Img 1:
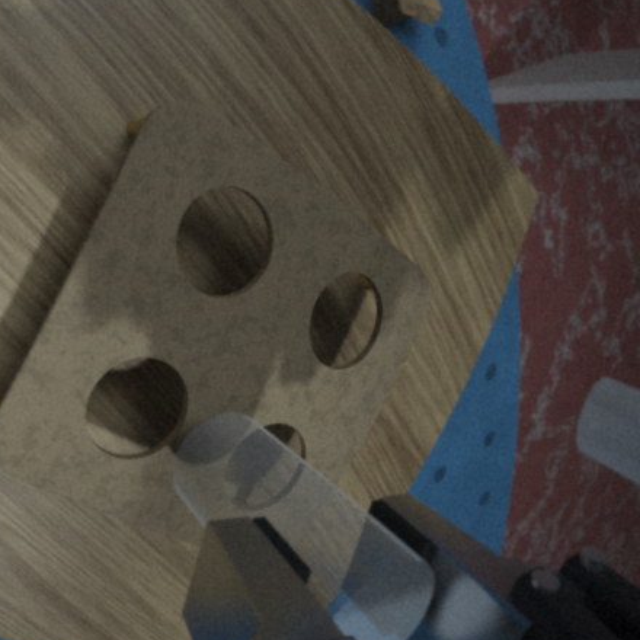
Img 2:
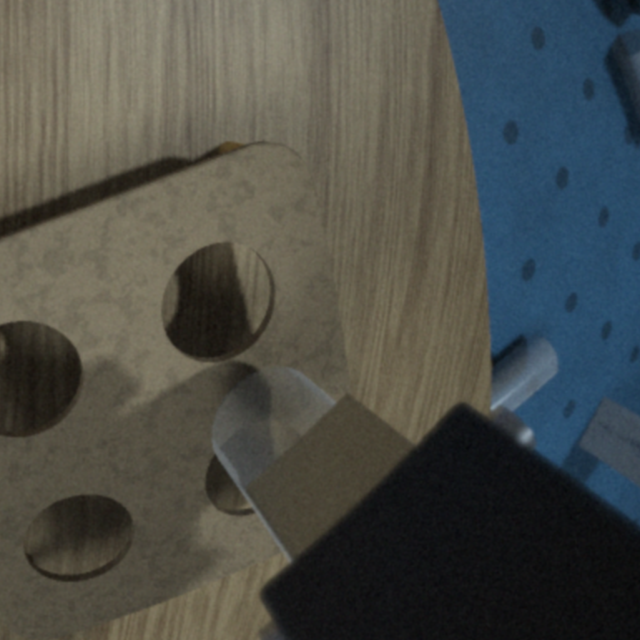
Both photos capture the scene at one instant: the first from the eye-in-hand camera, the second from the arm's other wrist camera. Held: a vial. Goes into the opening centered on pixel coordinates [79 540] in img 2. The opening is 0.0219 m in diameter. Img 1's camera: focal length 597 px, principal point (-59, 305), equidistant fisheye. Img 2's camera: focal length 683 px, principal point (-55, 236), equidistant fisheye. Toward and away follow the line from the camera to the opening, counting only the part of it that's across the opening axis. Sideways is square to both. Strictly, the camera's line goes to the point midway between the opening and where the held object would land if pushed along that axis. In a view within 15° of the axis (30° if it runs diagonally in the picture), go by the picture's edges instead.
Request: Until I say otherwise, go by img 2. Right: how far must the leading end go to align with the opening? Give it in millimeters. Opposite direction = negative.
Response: -40
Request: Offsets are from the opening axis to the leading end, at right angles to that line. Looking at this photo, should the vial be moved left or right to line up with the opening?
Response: It should be moved left.
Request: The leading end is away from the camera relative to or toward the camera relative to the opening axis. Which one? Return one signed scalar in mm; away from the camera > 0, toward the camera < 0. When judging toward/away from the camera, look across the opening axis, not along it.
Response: -10
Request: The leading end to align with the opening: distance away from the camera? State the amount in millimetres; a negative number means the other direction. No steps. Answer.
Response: 10
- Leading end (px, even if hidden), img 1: (218, 459)
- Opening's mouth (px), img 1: (226, 242)
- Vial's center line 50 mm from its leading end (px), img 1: (365, 615)
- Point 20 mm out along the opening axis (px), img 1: (280, 257)
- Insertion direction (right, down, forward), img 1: [-0.01, -0.21, 0.98]
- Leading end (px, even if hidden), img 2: (264, 420)
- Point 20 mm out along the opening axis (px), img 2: (99, 608)
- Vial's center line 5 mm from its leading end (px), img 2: (276, 432)
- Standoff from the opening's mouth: 9 mm
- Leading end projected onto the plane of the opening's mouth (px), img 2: (244, 398)
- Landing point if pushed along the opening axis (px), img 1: (200, 441)
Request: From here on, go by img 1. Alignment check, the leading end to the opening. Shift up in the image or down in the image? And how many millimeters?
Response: Up, 36 mm
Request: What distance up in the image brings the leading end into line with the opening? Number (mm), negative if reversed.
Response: 36
